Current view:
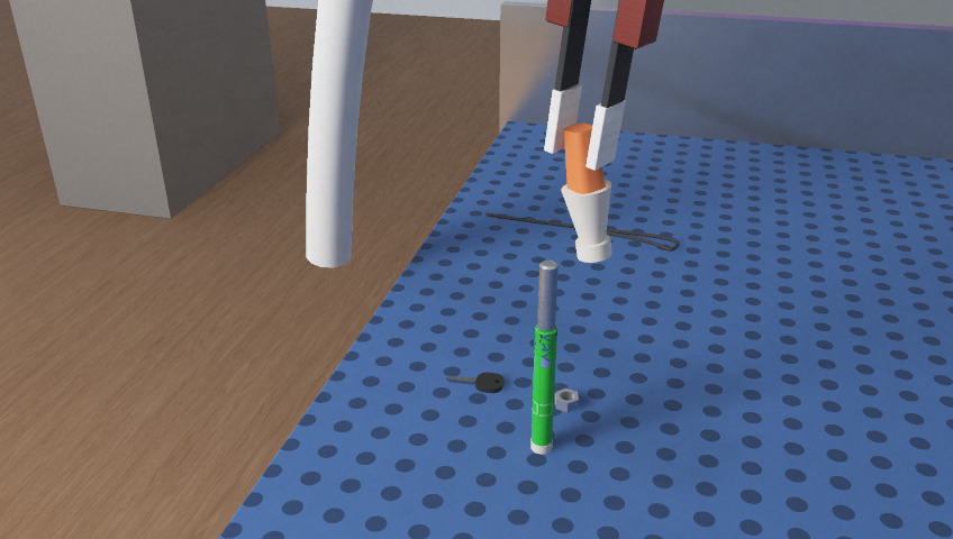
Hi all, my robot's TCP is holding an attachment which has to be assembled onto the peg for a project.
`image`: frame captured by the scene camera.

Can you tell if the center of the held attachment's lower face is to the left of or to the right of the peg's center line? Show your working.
Leading end at (594, 255), peg at (548, 263)
Gap along the axis ≈ 12.9 mm
Pushed straight on, it lands at (593, 274)
Its miss has a component of 45.1 px to the right
Scale that way ≈ 1.68 px/mm
Offset = 45.1 / 1.68 = 26.8 mm
So: right

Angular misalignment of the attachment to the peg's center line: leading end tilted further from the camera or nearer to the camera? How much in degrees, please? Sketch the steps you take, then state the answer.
Leading end at (594, 255)
50 mm back along its center line: (584, 175)
If it were straight, that would be at (600, 176)
The difference has a component of 2.3 px further from the camera
At about 0.7 px/mm, that's 2.3 / 0.7 = 3.3 mm
Its back end leans asin(3.3 / 50) = 4° that way, so its leading end points nearer to the camera
So: nearer, 4 deg

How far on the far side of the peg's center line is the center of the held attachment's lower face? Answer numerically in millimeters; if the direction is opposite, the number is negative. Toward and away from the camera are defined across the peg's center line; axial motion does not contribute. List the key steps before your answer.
Leading end at (594, 255), peg at (548, 263)
Gap along the axis ≈ 12.9 mm
Pushed straight on, it lands at (593, 274)
Its miss has a component of 8.9 px nearer to the camera
Scale that way ≈ 0.8 px/mm
Offset = 8.9 / 0.8 = 11.1 mm
So: -11.1

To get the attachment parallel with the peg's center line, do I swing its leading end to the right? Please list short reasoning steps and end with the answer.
Leading end at (594, 255)
50 mm back along its center line: (584, 175)
If it were straight, that would be at (600, 176)
The difference has a component of 15.3 px to the left
At about 1.8 px/mm, that's 15.3 / 1.8 = 8.5 mm
Its back end leans asin(8.5 / 50) = 10° that way, so its leading end points to the right
So: no

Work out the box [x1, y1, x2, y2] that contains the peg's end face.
[541, 260, 555, 266]

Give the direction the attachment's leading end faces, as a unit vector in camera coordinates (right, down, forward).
[0.16, 0.90, 0.41]
